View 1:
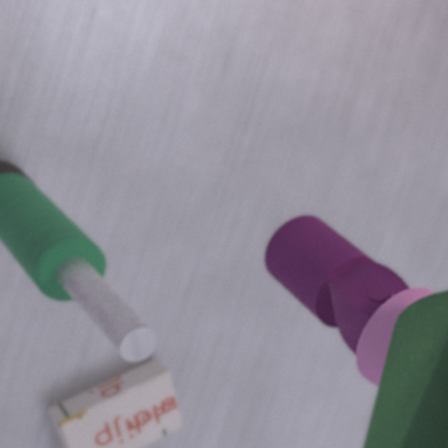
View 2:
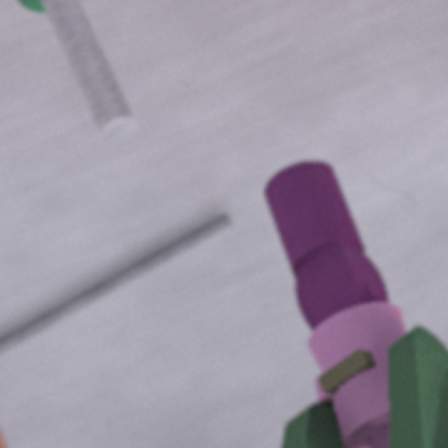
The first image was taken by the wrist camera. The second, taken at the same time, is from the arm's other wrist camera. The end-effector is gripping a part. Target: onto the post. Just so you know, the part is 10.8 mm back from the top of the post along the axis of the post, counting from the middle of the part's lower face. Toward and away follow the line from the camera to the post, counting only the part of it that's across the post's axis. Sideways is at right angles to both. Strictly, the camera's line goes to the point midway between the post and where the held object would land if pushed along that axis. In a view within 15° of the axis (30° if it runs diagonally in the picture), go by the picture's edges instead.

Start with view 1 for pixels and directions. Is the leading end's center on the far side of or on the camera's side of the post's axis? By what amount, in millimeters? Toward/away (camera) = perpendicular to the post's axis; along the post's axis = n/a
1.0 mm to the far side
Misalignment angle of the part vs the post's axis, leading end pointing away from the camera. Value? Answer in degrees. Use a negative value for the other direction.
-5
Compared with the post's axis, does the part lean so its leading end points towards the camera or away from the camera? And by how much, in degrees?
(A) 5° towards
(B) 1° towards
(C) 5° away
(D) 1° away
A
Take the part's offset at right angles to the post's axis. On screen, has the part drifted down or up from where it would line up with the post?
Up
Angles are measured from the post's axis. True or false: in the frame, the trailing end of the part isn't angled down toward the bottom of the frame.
False
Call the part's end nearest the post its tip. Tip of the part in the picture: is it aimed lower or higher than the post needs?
higher
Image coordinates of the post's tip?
[139, 345]
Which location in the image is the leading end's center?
[296, 247]
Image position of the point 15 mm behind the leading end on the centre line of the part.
[354, 296]
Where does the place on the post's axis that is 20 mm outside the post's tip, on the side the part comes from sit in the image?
[199, 411]
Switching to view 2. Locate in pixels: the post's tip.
[119, 130]
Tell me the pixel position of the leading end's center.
[298, 181]
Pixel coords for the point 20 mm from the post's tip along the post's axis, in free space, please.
[169, 240]
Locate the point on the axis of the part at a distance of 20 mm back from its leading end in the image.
[342, 297]
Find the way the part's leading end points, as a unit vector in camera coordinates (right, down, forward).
[-0.34, -0.81, 0.47]
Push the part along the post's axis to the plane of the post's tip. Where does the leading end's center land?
[270, 128]
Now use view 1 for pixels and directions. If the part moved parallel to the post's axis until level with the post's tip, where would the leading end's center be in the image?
[260, 223]
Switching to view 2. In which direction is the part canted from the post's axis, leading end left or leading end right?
right
